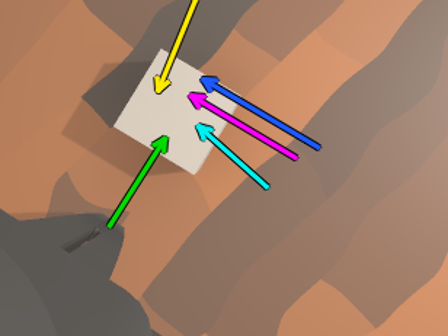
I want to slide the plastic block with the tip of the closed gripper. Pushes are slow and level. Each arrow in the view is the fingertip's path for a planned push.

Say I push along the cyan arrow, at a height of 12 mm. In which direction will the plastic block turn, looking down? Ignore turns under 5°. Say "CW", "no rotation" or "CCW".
no rotation
